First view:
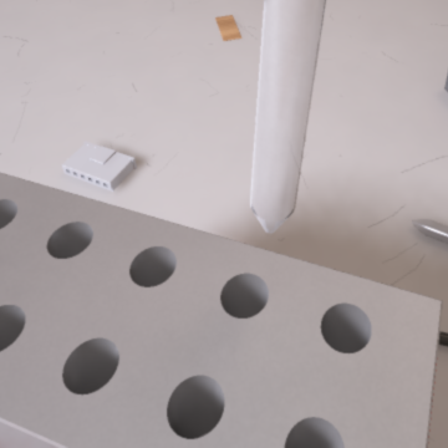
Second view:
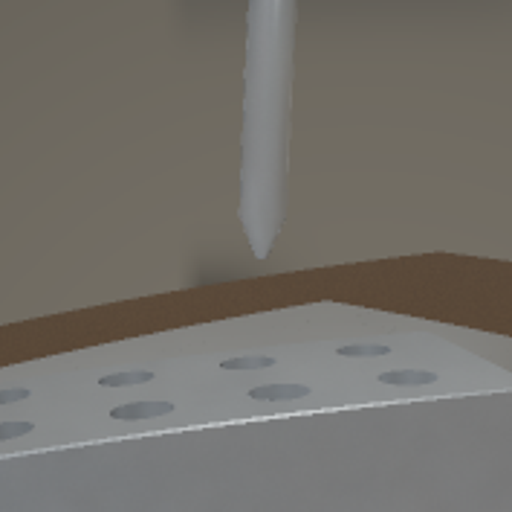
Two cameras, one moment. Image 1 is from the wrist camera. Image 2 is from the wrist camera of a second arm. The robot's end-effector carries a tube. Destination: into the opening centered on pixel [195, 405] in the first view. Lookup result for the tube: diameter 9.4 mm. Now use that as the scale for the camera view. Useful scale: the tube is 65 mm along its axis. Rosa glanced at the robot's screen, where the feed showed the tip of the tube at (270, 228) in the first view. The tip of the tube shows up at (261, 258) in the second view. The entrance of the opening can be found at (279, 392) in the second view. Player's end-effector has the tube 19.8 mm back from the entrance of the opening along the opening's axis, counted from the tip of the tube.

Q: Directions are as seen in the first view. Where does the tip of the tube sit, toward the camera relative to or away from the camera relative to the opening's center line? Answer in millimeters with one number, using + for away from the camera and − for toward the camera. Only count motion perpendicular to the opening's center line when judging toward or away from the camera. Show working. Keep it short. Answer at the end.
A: The first view: leading end at (270, 228), opening at (195, 405)
The second view: leading end at (261, 258), opening at (279, 392)
Let g be the gap along the axis, d the offset away from the first view's camera, and s the offset to the right in the first view
s ≈ 19.6 mm
In the first view it looks 24.1 mm out along the axis: 0.39 g + 0.9 d - 0.2 s = 24.1
In the second view it looks 26.9 mm out along the axis: 0.97 g + 0.18 d + 0.18 s = 26.9
Solving: g = 19.9 mm, d = 22.5 mm
So: 22.5
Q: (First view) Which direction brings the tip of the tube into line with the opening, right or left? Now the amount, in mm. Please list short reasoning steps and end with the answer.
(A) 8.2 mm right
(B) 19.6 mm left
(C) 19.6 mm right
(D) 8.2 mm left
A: Leading end at (270, 228), opening at (195, 405)
Gap along the axis ≈ 19.8 mm
Pushed straight in, it lands at (272, 281)
Its miss has a component of 92.9 px right
Scale that way ≈ 4.73 px/mm
Offset = 92.9 / 4.73 = 19.6 mm
So: B
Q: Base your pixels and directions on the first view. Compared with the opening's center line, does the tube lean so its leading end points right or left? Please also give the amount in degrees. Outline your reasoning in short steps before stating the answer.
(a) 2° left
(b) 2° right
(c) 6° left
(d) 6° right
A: Leading end at (270, 228)
50 mm back along its center line: (292, 26)
If it were straight, that would be at (259, 27)
The difference has a component of 32.5 px right
At about 6.32 px/mm, that's 32.5 / 6.32 = 5.1 mm
Its upper end leans asin(5.1 / 50) = 6° that way, so its leading end points left
So: c
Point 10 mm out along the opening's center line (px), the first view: (189, 382)
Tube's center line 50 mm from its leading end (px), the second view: (272, 9)
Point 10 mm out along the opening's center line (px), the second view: (276, 335)
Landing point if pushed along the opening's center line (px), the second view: (266, 354)
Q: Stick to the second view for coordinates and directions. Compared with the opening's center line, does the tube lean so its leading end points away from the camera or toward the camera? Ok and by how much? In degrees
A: Toward, 4°
